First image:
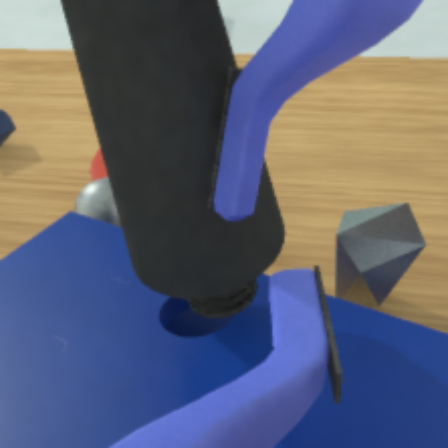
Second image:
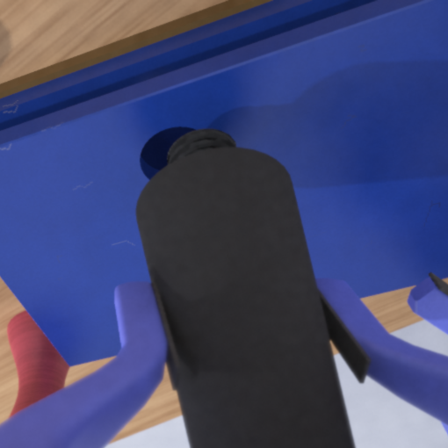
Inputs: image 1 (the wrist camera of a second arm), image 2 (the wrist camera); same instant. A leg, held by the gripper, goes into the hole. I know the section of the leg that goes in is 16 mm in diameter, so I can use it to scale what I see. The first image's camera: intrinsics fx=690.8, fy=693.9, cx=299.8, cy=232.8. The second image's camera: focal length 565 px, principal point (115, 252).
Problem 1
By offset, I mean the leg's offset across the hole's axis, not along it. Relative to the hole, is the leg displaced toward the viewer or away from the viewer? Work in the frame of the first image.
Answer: Toward the viewer
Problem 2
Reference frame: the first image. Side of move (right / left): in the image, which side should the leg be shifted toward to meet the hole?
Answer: Left
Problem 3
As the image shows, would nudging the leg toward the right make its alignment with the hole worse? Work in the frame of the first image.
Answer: Yes
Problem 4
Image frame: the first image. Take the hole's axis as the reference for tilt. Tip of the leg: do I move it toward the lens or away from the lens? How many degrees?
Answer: Toward the lens, 5°
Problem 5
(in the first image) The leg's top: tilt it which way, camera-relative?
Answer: Away from the camera.
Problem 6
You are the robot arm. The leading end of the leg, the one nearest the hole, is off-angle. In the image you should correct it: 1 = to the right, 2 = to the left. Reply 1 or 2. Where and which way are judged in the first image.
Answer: 2
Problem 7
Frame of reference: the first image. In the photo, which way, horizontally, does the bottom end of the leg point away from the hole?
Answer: Right
